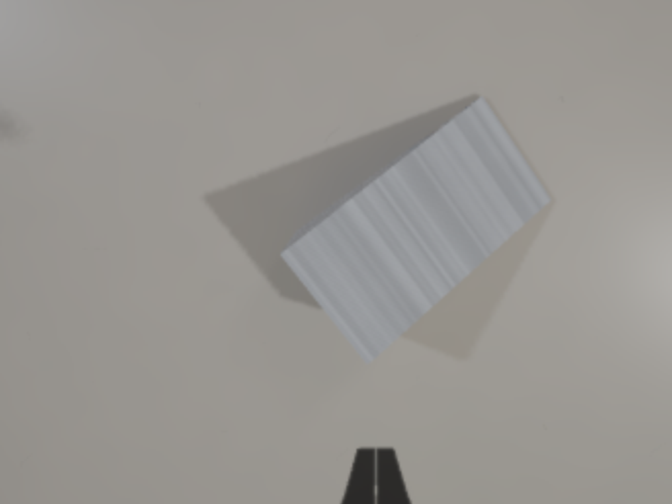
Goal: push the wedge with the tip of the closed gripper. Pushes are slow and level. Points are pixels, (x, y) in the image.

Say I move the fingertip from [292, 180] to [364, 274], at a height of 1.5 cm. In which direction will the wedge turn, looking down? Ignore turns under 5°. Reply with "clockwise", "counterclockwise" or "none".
counterclockwise
